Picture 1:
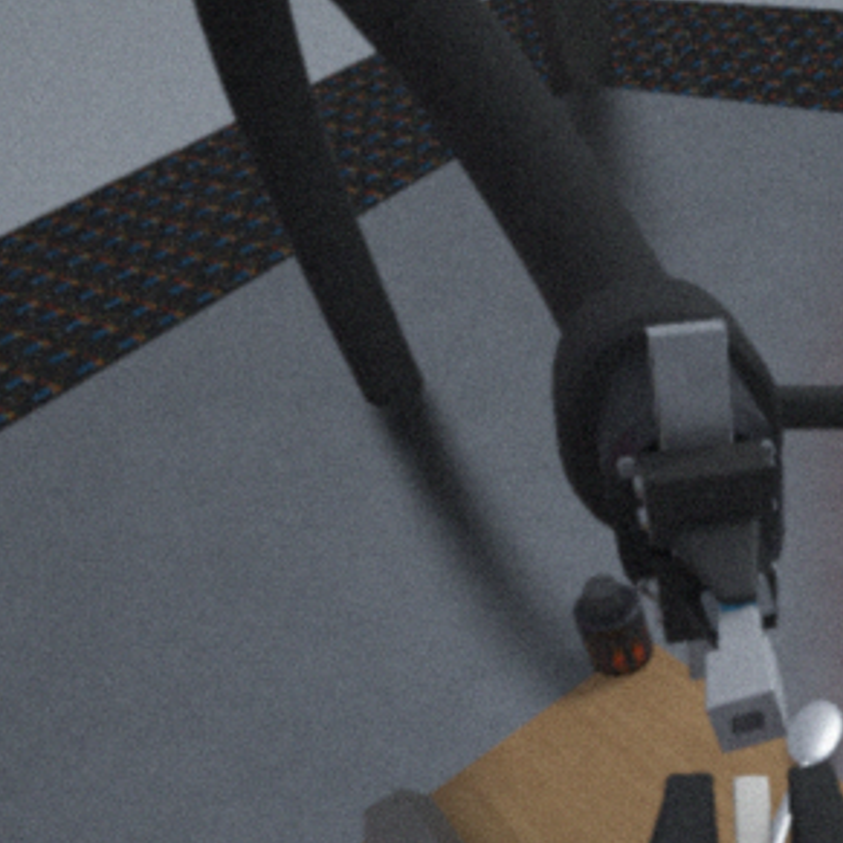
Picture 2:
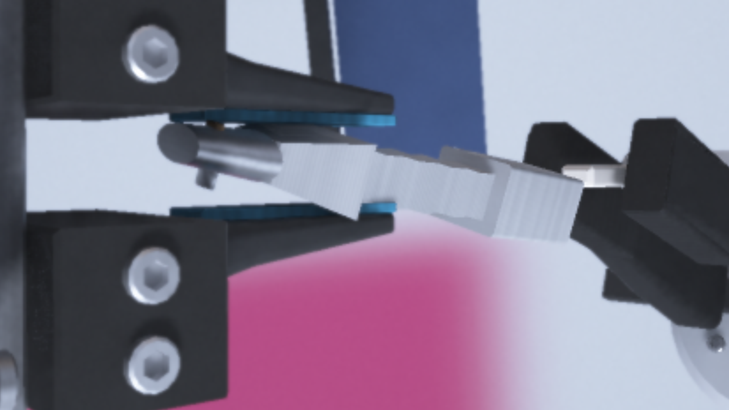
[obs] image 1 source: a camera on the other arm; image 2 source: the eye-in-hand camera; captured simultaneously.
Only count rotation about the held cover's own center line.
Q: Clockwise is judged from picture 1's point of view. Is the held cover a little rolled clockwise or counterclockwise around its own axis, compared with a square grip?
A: Counterclockwise
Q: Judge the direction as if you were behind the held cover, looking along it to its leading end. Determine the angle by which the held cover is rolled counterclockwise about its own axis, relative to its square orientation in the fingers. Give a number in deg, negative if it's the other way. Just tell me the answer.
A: -14
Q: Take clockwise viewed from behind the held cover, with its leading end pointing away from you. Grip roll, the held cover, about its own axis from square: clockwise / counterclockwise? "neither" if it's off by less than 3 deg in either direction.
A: Clockwise
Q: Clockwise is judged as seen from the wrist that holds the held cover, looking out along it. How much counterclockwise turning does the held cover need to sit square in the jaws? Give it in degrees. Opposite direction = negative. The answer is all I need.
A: 14
